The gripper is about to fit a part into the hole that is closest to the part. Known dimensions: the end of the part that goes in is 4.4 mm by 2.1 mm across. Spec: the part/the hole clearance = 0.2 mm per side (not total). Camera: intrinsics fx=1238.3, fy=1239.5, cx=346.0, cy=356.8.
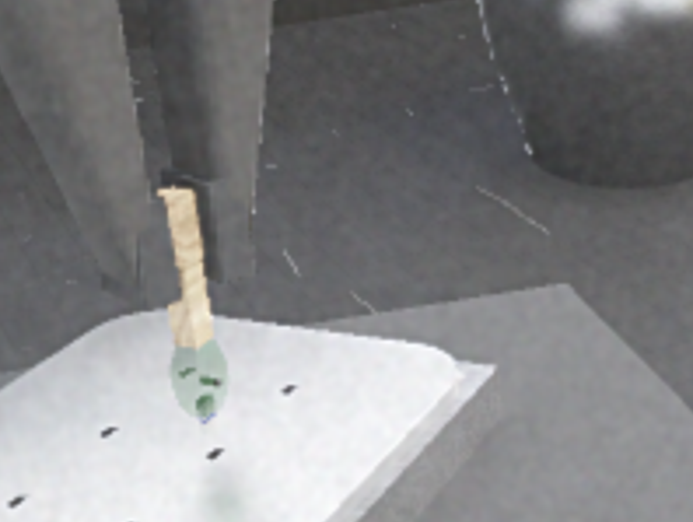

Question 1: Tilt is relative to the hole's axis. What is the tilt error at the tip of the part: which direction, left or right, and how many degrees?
Left, 2°
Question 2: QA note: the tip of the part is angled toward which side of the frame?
Left
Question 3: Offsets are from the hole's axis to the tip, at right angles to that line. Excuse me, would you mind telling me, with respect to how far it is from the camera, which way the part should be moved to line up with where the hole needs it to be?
Nearer the camera
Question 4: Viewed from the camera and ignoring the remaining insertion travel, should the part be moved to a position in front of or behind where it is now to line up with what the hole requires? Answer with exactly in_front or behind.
in_front
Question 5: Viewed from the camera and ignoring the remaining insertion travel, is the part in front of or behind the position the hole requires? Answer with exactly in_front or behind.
behind
